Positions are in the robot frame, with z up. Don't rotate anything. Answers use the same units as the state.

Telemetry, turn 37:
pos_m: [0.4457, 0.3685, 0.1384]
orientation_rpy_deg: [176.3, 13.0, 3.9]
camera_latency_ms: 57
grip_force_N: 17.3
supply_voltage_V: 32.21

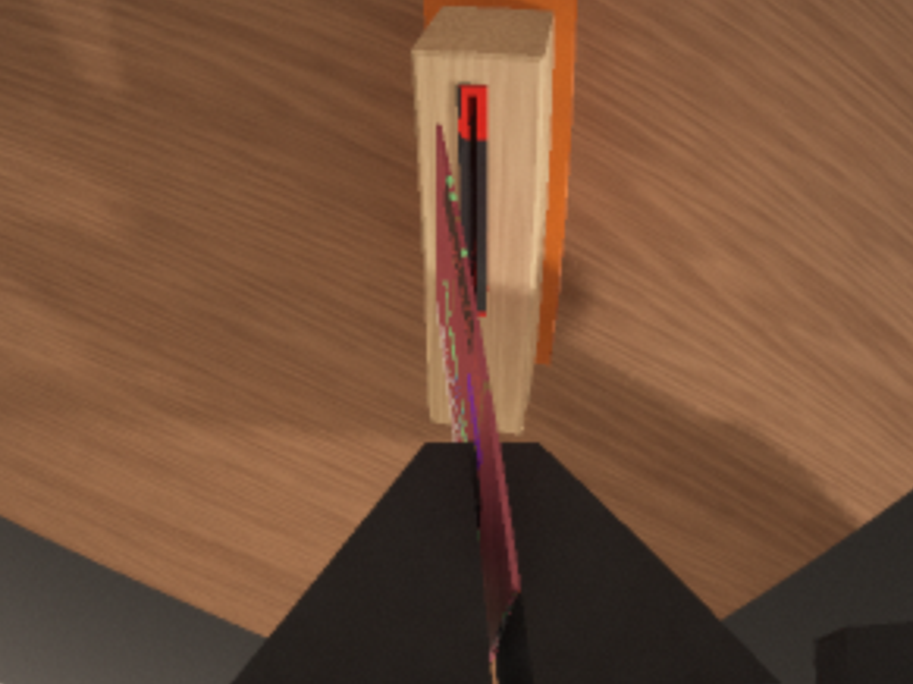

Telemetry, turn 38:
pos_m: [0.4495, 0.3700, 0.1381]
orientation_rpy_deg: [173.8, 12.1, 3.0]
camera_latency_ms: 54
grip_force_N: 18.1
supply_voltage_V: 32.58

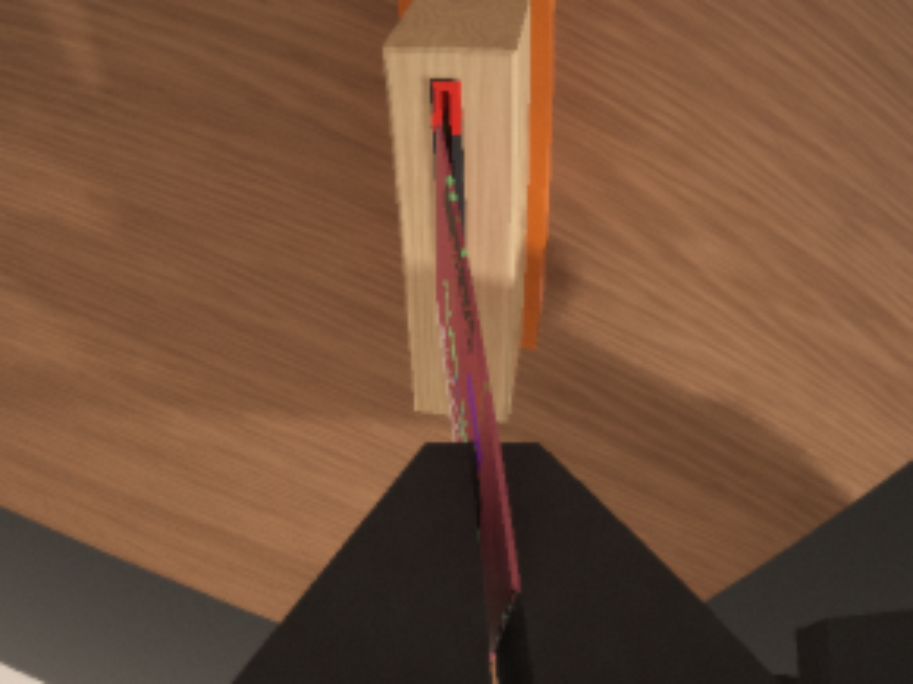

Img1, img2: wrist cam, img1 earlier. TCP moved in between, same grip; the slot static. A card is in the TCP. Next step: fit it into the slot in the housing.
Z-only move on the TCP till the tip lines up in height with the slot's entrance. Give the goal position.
[0.4495, 0.3700, 0.1250]
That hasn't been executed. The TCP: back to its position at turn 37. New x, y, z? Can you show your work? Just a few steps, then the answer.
Now at [0.4495, 0.3700, 0.1381]
Move by [-0.0038, -0.0015, 0.0003]
x: 0.4495 - 0.0038 = 0.4457
y: 0.3700 - 0.0015 = 0.3685
z: 0.1381 + 0.0003 = 0.1384
So: [0.4457, 0.3685, 0.1384]
